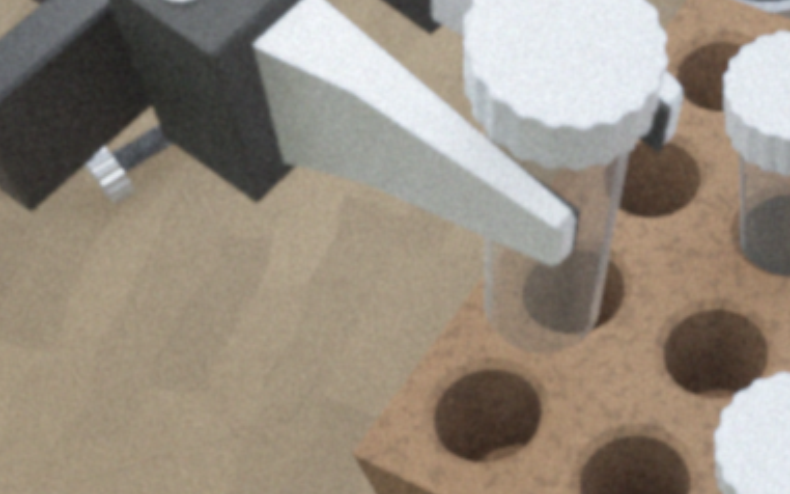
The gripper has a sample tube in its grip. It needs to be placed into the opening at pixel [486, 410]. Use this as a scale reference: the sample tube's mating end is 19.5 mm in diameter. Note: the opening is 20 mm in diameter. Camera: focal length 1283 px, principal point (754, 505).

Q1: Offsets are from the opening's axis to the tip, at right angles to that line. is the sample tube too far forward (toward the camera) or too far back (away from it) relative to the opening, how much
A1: too far back, 4.3 mm
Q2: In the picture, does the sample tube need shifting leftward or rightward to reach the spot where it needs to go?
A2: It needs shifting leftward.
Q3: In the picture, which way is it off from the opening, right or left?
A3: right
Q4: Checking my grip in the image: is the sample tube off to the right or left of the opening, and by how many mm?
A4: Right, 14.8 mm
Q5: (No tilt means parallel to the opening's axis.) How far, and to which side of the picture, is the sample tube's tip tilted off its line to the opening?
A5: 8° to the left
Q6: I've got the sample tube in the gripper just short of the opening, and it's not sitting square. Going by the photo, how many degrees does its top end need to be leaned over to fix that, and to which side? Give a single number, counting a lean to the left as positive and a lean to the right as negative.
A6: 8°
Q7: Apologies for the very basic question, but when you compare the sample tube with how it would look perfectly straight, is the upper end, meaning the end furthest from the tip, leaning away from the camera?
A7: No
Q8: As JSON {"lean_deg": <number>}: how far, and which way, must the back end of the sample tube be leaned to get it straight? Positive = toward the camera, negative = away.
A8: {"lean_deg": -11}
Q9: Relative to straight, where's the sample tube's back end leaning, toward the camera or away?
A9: It's leaning toward the camera.
